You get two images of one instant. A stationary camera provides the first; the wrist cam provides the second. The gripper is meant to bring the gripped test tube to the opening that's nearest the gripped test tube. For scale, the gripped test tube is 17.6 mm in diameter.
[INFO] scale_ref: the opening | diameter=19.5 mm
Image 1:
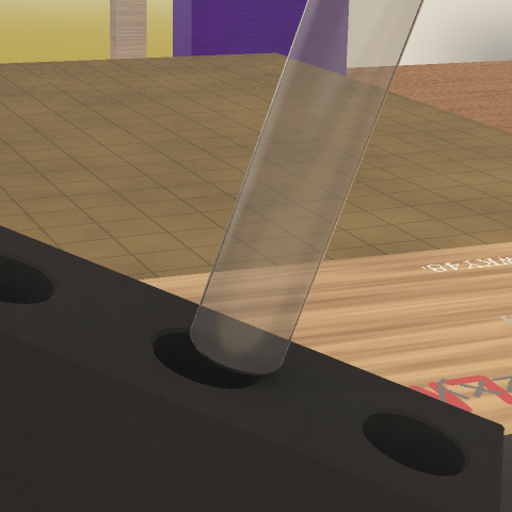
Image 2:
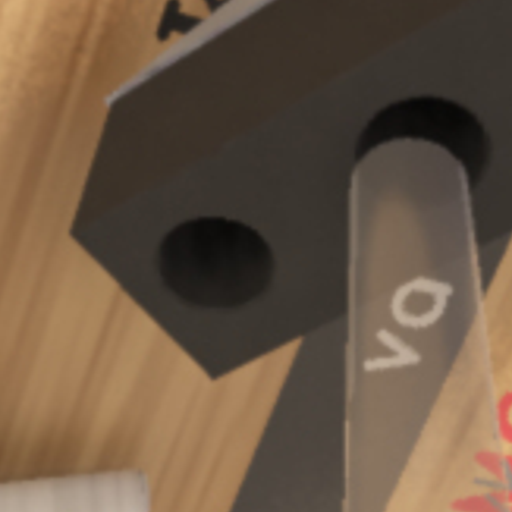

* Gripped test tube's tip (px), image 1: (234, 350)
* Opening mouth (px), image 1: (206, 357)
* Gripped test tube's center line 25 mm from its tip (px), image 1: (280, 228)
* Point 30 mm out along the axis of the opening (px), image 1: (259, 206)
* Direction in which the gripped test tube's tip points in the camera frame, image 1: [-0.34, 0.88, 0.33]
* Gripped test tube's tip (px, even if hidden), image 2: (408, 183)
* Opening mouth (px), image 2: (423, 153)
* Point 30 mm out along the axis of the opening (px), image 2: (438, 280)
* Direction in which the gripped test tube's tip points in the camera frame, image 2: [0.08, -0.51, 0.86]
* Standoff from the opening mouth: 2.2 mm
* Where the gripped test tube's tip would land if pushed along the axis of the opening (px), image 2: (407, 175)
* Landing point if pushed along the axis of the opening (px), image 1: (231, 361)
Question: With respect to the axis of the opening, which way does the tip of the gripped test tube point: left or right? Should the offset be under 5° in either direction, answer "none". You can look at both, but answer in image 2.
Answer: none
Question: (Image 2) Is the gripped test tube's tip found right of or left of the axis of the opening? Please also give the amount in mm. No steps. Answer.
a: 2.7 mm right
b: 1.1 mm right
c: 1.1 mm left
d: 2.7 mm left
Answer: d
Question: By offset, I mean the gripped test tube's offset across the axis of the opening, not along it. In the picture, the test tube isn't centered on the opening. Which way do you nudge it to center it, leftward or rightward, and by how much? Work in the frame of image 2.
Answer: Rightward, 2.7 mm
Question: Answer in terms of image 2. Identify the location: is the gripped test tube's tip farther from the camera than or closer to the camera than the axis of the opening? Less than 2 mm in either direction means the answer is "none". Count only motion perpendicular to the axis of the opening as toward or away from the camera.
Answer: Farther
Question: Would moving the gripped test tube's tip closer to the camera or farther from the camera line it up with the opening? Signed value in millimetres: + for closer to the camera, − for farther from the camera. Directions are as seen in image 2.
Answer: 3.9
